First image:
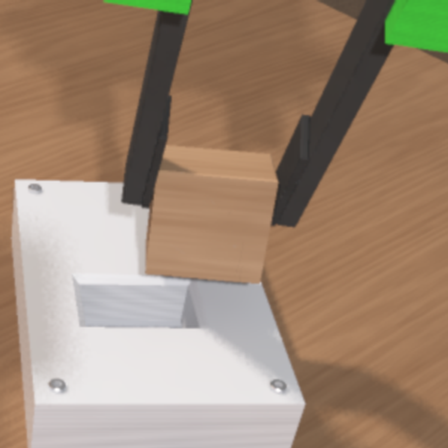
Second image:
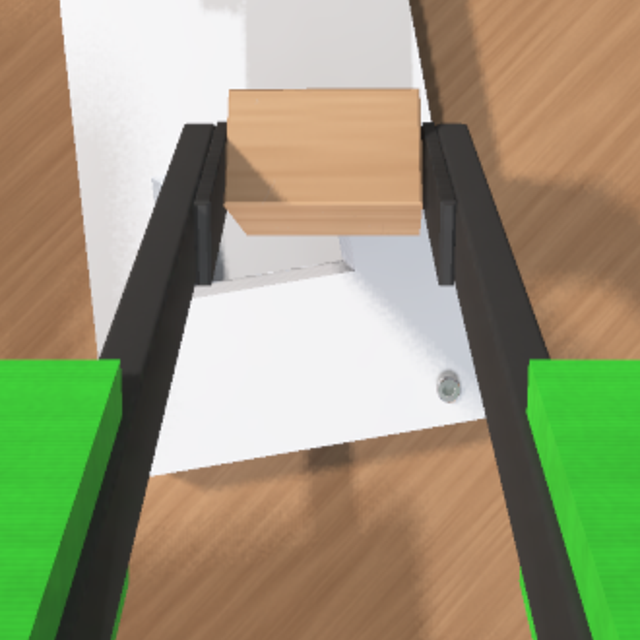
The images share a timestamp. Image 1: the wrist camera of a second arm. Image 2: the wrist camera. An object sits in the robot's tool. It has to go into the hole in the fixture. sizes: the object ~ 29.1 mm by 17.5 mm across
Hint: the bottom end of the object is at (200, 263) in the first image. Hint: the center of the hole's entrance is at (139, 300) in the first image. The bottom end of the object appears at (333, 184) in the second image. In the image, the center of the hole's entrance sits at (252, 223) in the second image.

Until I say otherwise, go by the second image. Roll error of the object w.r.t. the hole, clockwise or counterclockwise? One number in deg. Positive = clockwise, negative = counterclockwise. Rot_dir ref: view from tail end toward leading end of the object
10
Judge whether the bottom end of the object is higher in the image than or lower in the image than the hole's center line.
Higher
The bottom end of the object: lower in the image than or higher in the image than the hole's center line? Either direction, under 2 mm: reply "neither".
Higher
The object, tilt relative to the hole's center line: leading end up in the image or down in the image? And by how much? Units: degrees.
9° down
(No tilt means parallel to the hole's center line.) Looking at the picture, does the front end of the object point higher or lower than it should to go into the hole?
lower
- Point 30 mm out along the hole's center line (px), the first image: (156, 203)
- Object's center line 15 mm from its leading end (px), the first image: (208, 211)
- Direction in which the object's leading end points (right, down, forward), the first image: [-0.07, 0.84, 0.54]
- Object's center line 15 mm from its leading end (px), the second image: (328, 164)
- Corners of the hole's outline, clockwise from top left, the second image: (163, 186), (325, 158), (342, 261), (176, 289)
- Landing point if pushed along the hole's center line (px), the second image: (334, 186)
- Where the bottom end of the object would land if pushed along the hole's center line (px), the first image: (194, 292)
